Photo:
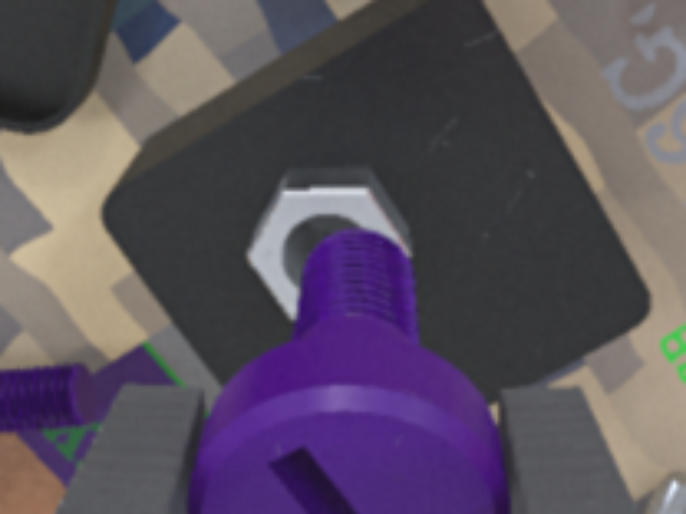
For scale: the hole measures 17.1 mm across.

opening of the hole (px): [328, 257]
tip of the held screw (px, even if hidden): [358, 277]
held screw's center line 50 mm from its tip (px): [349, 489]
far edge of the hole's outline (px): [325, 299]
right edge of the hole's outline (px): [375, 261]
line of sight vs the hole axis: 23.8 deg
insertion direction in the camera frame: [0.00, -0.26, 0.97]
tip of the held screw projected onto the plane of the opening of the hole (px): [362, 182]
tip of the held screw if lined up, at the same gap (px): [316, 366]
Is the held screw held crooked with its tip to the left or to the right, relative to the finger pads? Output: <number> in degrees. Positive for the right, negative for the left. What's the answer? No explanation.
0.0
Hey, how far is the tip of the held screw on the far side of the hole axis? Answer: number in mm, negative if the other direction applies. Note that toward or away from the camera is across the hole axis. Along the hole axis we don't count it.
-15
